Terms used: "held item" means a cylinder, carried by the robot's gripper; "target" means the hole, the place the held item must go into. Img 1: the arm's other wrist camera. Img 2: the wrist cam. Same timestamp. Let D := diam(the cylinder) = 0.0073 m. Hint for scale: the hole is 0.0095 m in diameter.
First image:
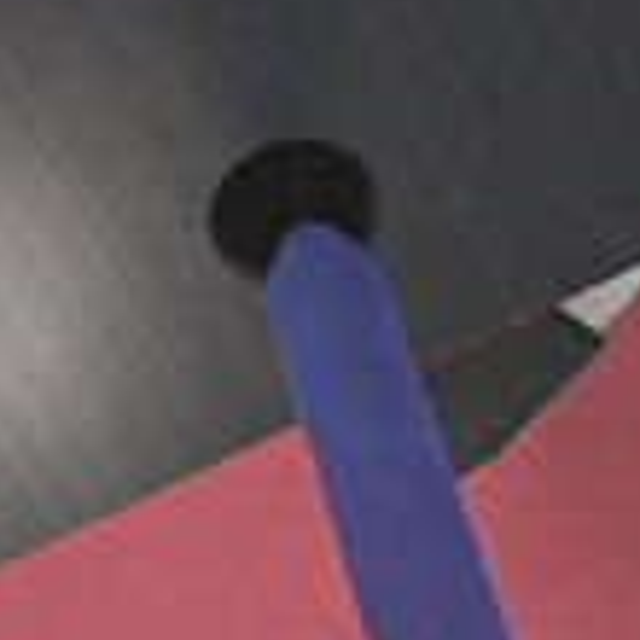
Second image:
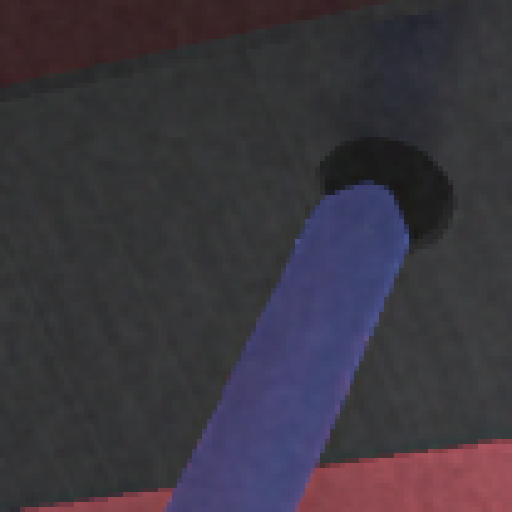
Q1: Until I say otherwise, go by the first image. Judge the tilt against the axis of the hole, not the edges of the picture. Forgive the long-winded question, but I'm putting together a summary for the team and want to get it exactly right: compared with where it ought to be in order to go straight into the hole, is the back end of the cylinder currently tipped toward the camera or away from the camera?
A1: Away
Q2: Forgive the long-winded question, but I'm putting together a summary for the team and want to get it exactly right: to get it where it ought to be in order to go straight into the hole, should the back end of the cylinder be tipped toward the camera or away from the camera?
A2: Toward
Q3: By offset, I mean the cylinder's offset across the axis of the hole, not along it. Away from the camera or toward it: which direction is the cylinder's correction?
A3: Toward the camera.
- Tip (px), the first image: (309, 247)
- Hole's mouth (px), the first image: (295, 213)
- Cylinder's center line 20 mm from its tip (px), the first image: (380, 463)
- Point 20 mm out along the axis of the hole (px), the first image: (346, 405)
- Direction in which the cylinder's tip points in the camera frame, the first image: [-0.28, -0.58, 0.77]
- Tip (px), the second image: (371, 205)
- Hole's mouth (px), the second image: (383, 196)
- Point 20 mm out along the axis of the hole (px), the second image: (331, 359)
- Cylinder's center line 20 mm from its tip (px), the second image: (305, 350)
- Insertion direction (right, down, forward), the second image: [0.23, -0.51, 0.83]
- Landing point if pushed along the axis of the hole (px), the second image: (377, 185)
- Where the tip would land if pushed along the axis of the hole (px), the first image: (303, 224)
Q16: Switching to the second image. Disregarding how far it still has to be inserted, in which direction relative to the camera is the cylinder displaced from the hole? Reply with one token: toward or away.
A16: toward
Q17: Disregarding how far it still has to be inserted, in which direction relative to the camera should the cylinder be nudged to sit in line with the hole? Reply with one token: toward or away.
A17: away
